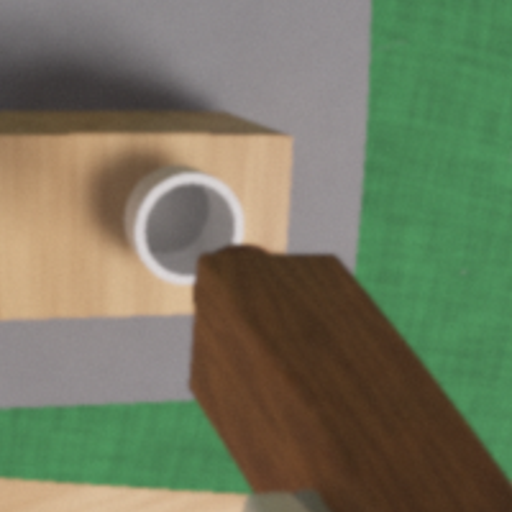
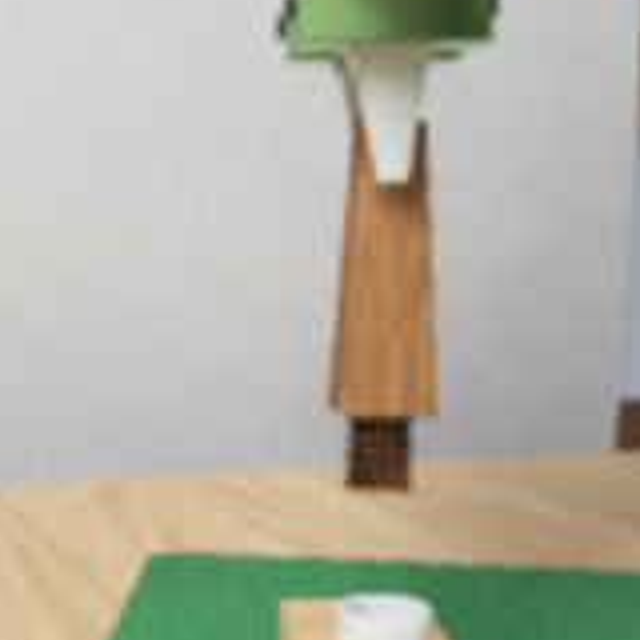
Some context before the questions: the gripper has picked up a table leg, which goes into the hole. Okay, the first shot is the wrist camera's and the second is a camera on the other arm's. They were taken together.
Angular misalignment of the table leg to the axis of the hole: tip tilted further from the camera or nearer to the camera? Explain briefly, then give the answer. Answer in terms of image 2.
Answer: If it were straight, the table leg would be seen about 77° from end-on
It's seen about 83° from end-on
Its rear end leans 83 - 77 = 6° further from the camera, so its tip points nearer to the camera
Answer: nearer
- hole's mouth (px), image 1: (190,230)
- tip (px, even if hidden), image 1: (239,290)
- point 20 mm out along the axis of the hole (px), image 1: (224,259)
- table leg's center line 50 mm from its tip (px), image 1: (338,429)
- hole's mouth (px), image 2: (384,609)
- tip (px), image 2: (377,490)
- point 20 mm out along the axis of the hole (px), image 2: (389,521)
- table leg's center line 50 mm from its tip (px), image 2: (385,257)
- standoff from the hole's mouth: 26.9 mm
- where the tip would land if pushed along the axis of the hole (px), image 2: (371,609)
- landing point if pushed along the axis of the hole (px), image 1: (191,246)

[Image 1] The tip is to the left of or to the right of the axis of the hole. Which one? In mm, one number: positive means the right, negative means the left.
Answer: 0.4

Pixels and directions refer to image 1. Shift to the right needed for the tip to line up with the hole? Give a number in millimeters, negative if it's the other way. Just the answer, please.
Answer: -0.4
